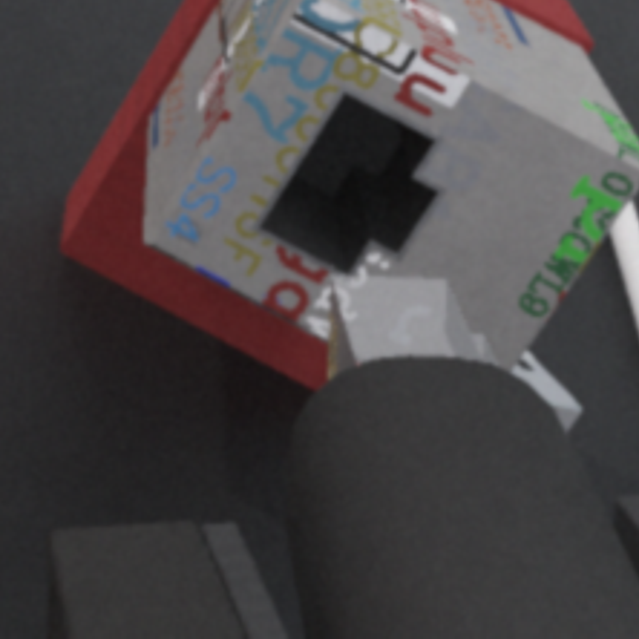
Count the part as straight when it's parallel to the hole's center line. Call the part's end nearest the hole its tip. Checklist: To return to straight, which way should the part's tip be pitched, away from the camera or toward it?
The tip should be pitched 3° toward the camera.
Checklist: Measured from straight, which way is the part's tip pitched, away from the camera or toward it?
The tip is pitched 3° away from the camera.
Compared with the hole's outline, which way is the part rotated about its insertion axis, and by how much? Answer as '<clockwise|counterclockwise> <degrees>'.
counterclockwise 28
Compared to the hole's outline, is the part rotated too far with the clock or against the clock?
against
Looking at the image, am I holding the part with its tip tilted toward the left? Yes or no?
Yes
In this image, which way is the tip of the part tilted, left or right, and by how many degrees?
Left, 3 degrees
